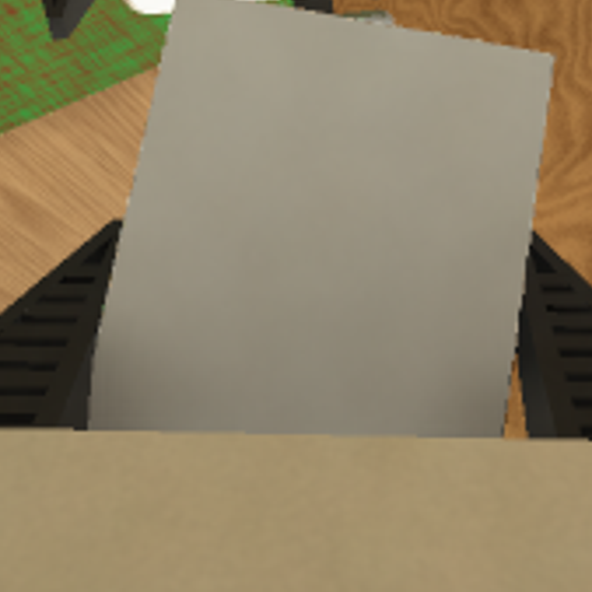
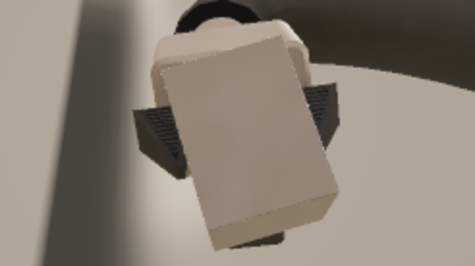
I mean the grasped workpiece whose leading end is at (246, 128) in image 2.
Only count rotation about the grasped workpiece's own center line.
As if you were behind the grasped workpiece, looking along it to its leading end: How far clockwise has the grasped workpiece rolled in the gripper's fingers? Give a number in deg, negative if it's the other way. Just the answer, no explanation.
9
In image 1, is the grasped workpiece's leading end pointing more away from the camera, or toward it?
away
